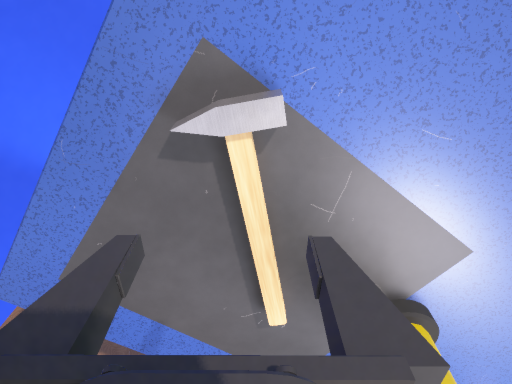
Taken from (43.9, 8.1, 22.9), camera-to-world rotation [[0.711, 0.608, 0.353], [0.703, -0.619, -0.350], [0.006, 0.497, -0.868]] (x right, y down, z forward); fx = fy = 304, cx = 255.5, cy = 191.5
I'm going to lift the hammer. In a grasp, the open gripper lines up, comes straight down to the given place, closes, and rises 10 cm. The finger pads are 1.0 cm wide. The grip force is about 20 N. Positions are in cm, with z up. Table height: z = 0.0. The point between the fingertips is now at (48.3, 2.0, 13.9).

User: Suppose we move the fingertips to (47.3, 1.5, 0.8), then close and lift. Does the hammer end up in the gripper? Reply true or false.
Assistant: false
